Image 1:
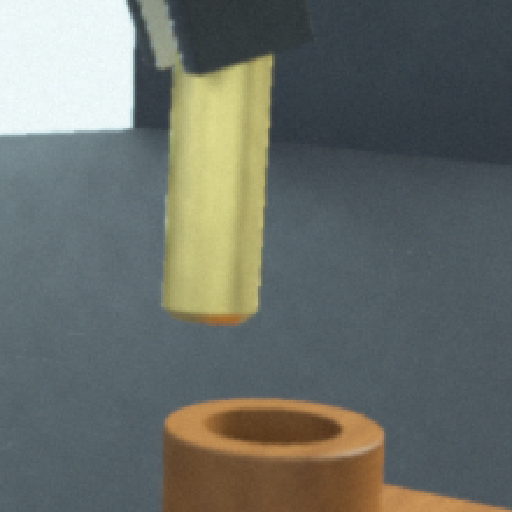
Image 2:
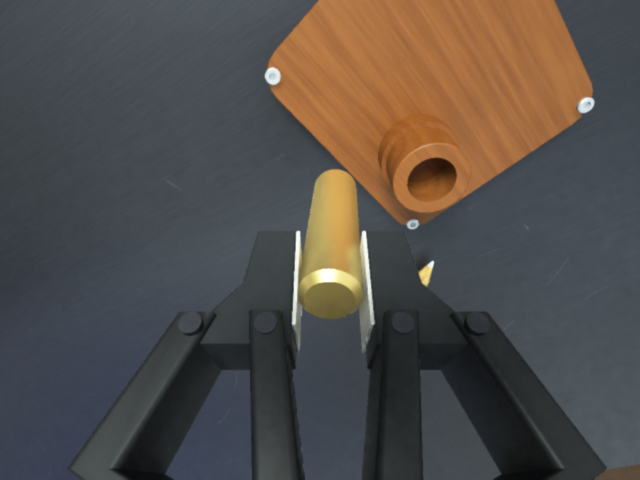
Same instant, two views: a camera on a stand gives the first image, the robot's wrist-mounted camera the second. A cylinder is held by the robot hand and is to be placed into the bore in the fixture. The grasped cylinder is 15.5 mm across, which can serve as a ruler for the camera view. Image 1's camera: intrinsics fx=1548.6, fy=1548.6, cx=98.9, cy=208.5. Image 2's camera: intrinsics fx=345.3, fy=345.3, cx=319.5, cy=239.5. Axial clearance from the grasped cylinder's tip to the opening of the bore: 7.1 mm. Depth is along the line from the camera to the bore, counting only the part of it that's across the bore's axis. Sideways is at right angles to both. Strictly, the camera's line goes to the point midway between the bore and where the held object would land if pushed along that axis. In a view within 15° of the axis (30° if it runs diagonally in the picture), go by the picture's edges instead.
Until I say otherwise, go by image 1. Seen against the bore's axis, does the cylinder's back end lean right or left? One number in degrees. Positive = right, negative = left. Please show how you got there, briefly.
Tip at [208, 319]
30 mm back along its center line: [218, 133]
If it were straight, that would be at [213, 133]
The difference has a component of 5.4 px right
At about 6.3 px/mm, that's 5.4 / 6.3 = 0.9 mm
Its back end leans asin(0.9 / 30) = 2° that way, so its tip points left
Answer: 2
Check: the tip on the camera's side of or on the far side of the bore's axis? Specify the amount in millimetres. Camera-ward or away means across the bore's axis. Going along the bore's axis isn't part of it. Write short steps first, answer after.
Image 1: tip at [208, 319], bore at [272, 425]
Image 2: tip at [335, 186], bore at [431, 180]
Let g be the gap along the axis, d the offset away from image 1's camera, and s the offset to the right in image 1
s ≈ -9.9 mm
In image 1 it looks 16.4 mm out along the axis: 0.97 g + 0.26 d + 0.01 s = 16.4
In image 2 it looks -15.9 mm out along the axis: 0.52 g - 0.67 d - 0.52 s = -15.9
Solving: g = 7.1 mm, d = 36.9 mm
Answer: Far side, 36.9 mm
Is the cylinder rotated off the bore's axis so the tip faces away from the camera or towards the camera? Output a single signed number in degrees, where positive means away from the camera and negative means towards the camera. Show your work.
If it were straight, the cylinder would be seen about 79° from end-on
It's seen about 83° from end-on
Its back end leans 83 - 79 = 4° away from the camera, so its tip points towards the camera
Answer: -4
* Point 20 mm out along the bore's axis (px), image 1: [277, 282]
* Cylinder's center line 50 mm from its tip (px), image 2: [331, 270]
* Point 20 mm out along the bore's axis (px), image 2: [446, 206]
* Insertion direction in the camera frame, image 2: [0.00, -0.59, 0.81]
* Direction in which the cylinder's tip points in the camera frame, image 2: [0.06, -0.55, 0.83]
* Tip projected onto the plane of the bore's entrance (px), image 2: [334, 178]
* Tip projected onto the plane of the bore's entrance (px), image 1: [207, 362]
